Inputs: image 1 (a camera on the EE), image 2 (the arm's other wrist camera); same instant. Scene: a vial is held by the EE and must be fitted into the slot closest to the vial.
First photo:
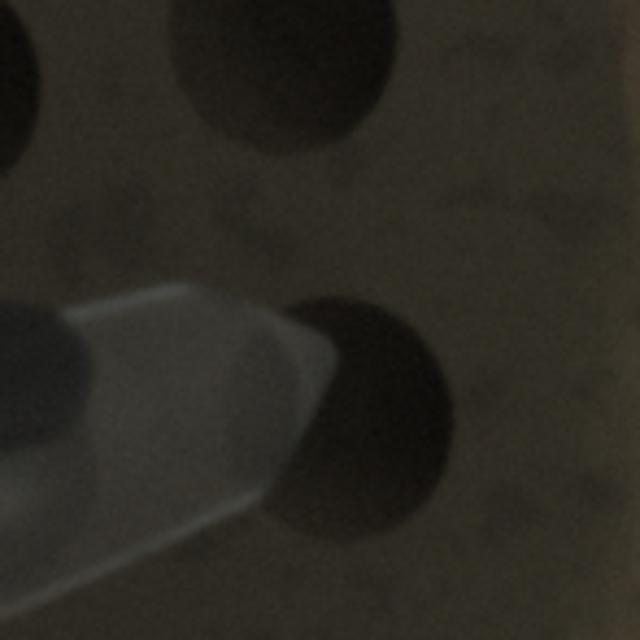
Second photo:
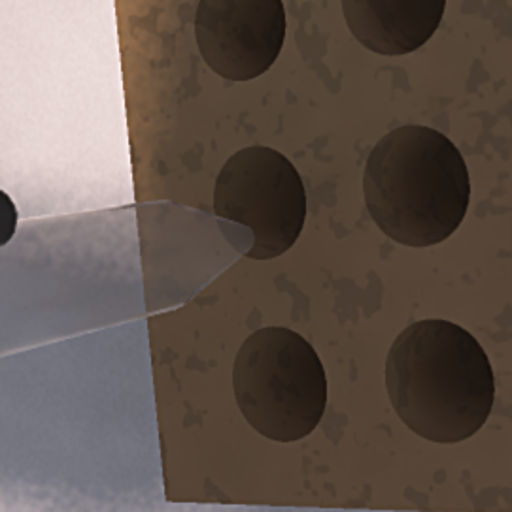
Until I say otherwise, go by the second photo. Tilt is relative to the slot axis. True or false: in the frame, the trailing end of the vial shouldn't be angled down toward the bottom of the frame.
False
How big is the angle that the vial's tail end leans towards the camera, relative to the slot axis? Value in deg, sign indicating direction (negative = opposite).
-6
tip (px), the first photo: (309, 357)
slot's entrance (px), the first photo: (338, 419)
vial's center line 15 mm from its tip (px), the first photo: (60, 448)
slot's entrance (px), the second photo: (258, 202)
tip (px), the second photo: (245, 237)
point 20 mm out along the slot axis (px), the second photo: (64, 244)
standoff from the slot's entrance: 1.7 mm
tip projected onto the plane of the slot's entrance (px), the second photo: (258, 234)
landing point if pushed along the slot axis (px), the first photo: (336, 350)
